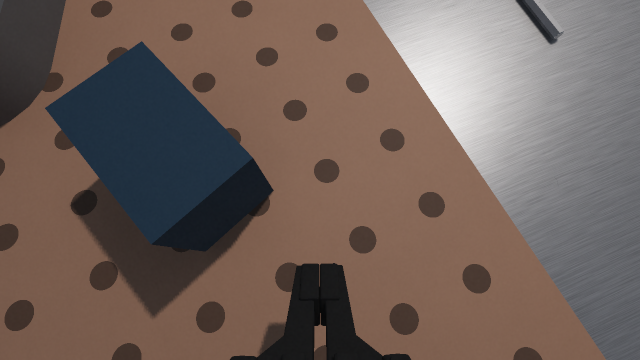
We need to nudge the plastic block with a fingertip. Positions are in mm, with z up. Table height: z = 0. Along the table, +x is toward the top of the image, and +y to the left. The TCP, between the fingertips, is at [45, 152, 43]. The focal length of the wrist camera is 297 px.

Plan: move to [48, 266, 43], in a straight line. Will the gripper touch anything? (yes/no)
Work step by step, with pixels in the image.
Path of the gripper's tip: [319, 276] to [52, 269]
Height above the table: 43 mm to 43 mm
Nothing is in the way.
Answer: no

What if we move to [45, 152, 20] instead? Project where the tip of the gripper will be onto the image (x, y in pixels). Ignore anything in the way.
[320, 275]

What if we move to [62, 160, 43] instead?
[302, 236]

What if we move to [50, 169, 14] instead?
[287, 265]

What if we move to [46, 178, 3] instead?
[273, 272]

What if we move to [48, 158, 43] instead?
[307, 270]

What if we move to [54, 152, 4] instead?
[320, 256]
